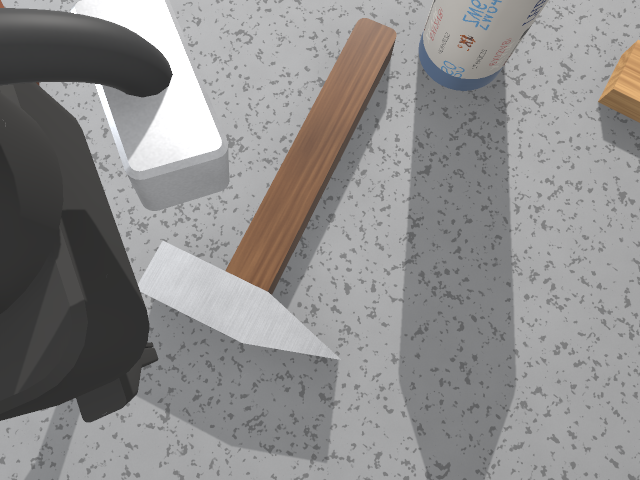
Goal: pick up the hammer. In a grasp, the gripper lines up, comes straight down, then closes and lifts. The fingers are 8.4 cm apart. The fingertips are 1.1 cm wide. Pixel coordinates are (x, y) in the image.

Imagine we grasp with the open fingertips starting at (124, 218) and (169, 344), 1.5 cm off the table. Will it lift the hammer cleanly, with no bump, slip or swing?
No.
